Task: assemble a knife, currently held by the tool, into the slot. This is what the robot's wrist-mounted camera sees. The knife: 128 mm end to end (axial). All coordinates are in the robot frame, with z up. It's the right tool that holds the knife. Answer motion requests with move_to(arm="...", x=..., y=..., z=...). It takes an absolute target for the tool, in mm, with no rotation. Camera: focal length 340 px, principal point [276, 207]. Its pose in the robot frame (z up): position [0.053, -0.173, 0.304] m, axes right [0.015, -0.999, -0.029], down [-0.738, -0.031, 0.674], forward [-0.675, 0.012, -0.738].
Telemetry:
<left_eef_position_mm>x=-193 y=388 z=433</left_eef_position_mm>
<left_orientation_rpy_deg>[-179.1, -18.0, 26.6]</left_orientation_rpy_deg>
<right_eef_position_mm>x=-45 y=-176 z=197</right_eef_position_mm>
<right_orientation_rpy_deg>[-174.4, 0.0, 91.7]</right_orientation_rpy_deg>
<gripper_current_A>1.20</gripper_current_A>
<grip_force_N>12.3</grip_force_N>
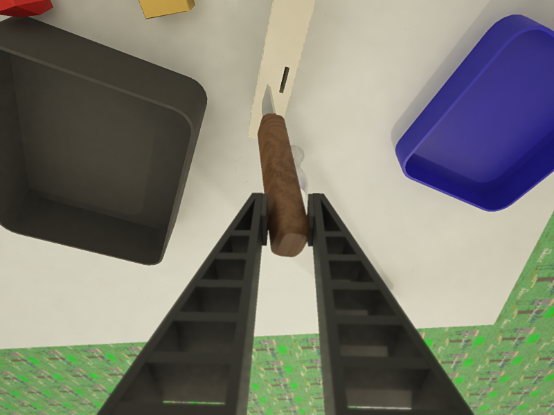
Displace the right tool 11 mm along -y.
move_to(arm="right", x=-45, y=-187, z=197)
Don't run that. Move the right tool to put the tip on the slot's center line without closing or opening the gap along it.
move_to(arm="right", x=-45, y=-188, z=197)
